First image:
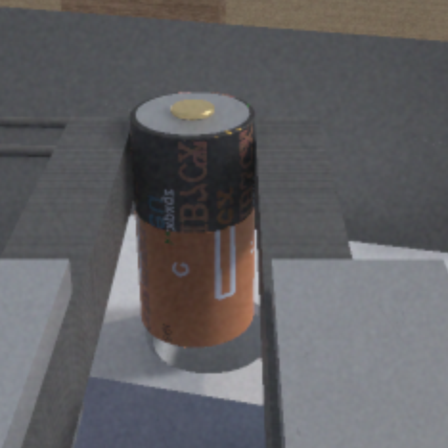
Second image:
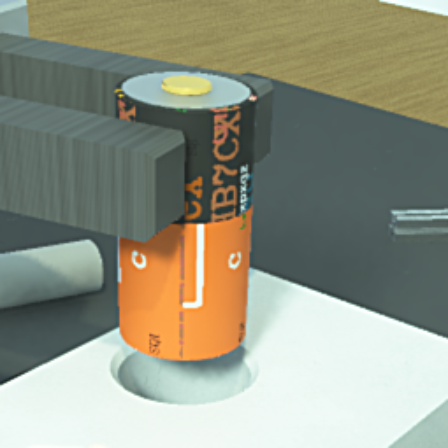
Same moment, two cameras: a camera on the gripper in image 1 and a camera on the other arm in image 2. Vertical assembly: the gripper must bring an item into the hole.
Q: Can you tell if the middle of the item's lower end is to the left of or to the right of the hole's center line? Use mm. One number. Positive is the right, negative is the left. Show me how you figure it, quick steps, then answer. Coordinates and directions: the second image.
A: Tip at [183, 331], hole at [184, 366]
Gap along the axis ≈ 6.4 mm
Pushed straight in, it lands at [182, 358]
Its miss has a component of 2.3 px to the left
Scale that way ≈ 4.82 px/mm
Offset = 2.3 / 4.82 = 0.5 mm
Final answer: -0.5
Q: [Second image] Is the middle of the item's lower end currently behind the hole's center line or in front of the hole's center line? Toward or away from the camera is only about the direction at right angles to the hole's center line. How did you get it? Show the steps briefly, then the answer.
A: The second image: tip at [183, 331], hole at [184, 366]
The first image: tip at [197, 312], hole at [210, 330]
Let g be the gap along the axis, d the offset away from the second image's camera, and s the offset to the right in the second image
s ≈ -0.5 mm
In the second image it looks 7.3 mm out along the axis: 0.87 g + 0.49 d = 7.3
In the first image it looks -3.0 mm across the axis (right is positive): -0.91 d - 0.41 s = -3.0
Solving: g = 6.4 mm, d = 3.5 mm
Final answer: behind
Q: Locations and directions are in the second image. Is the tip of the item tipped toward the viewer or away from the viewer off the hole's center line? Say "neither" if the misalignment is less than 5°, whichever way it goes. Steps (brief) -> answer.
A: If it were straight, the item would be seen about 62° from end-on
It's seen about 62° from end-on
Its top leans 62 - 62 = 0°
Final answer: neither
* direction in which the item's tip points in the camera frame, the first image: [0.00, 0.92, 0.40]
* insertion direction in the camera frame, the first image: [0.00, 0.92, 0.40]
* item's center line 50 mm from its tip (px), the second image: [186, 89]
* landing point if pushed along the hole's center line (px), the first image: [198, 335]
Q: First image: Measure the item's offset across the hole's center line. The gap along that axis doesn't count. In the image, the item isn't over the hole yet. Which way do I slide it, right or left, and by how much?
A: Right, 3.0 mm
